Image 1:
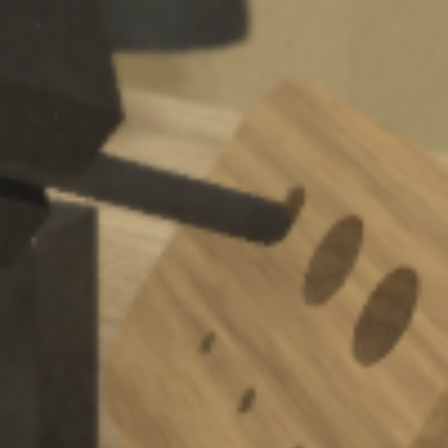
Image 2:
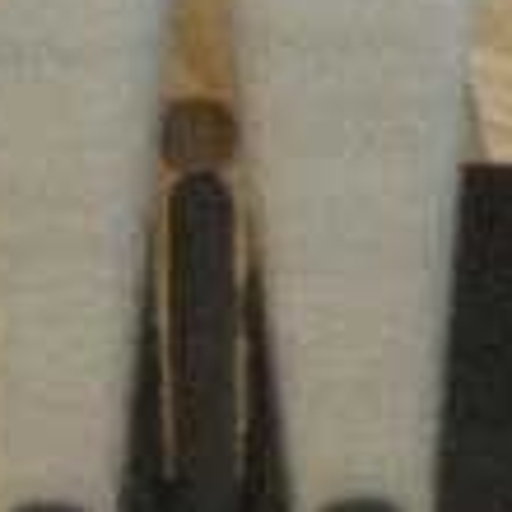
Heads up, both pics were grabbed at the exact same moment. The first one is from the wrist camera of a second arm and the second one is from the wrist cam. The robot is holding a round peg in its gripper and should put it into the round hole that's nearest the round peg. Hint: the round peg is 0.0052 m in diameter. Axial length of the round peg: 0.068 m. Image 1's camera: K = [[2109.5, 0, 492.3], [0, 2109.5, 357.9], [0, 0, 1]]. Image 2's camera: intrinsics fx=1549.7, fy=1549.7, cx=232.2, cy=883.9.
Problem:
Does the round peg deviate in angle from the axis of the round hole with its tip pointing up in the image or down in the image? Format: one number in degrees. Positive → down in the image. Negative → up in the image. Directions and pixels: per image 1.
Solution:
-11
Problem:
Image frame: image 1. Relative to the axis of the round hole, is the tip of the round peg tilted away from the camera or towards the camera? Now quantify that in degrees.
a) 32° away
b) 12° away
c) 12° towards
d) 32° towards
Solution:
b
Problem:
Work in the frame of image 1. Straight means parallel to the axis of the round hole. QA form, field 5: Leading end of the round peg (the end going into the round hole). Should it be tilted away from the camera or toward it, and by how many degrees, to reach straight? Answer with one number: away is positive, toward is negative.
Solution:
-12°
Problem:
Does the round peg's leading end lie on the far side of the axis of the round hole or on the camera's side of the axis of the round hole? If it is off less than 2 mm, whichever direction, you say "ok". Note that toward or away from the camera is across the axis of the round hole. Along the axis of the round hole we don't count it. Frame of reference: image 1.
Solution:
camera's side
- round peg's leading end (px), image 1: (286, 227)
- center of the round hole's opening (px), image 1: (287, 212)
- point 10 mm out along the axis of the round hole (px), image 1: (213, 171)
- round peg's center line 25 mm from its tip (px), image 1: (92, 174)
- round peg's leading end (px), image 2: (200, 180)
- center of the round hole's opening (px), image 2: (195, 140)
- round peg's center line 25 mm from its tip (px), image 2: (205, 470)
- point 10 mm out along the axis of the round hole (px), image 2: (202, 223)
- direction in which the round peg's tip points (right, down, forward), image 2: [-0.02, -0.96, 0.26]
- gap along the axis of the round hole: 0 mm
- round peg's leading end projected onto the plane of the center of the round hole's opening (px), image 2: (200, 177)
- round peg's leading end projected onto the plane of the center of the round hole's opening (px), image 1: (288, 228)
